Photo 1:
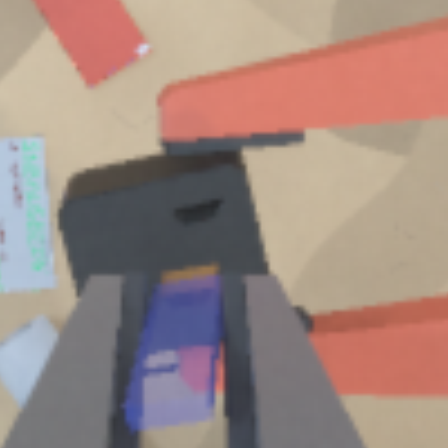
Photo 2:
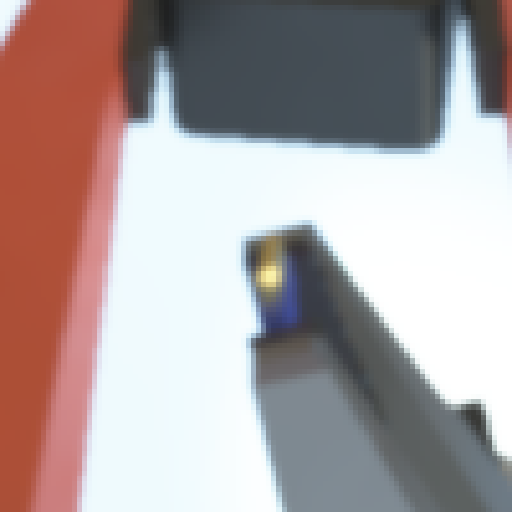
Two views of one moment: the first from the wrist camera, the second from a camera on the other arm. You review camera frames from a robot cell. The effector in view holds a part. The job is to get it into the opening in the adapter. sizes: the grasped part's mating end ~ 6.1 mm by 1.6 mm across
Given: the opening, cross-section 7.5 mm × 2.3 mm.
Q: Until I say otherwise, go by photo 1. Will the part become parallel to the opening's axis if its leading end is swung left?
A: Yes
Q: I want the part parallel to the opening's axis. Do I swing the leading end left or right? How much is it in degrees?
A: Left, 4°
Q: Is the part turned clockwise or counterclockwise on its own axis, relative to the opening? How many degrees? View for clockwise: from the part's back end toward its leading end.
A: Clockwise, 2°
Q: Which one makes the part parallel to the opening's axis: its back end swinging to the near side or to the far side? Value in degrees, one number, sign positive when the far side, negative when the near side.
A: -1
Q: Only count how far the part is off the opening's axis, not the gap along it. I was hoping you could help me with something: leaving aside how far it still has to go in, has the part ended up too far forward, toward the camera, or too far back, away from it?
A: back
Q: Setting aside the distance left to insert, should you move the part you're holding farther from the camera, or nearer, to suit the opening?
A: Nearer
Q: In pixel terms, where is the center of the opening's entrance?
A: [197, 213]
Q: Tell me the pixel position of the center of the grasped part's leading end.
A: [192, 274]
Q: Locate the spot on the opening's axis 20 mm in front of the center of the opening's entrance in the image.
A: [200, 258]
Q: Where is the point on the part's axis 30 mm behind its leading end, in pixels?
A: [174, 378]
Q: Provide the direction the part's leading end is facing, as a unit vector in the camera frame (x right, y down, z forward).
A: [0.06, -0.15, 0.99]
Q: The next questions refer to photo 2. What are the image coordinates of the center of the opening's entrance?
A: [243, 85]
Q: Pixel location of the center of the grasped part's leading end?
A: [270, 251]
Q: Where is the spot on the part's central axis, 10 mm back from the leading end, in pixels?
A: [277, 314]
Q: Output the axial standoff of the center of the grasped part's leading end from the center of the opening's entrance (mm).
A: 22.3 mm
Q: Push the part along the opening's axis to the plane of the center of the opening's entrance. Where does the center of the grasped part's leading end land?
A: [256, 77]
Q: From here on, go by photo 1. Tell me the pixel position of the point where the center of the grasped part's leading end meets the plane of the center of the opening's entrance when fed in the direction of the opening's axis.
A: [189, 222]
